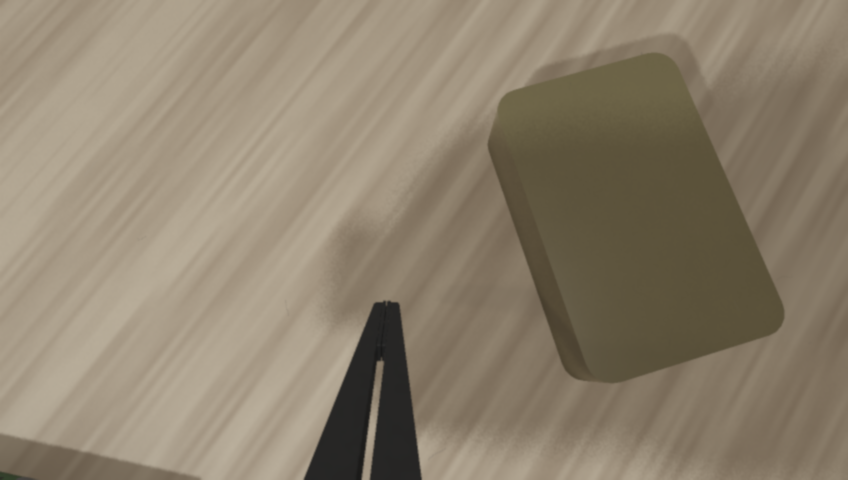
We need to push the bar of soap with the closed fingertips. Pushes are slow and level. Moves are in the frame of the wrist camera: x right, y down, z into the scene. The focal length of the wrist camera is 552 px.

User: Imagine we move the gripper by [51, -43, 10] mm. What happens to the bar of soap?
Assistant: It slides, and turns clockwise by about 20° (seen from above).
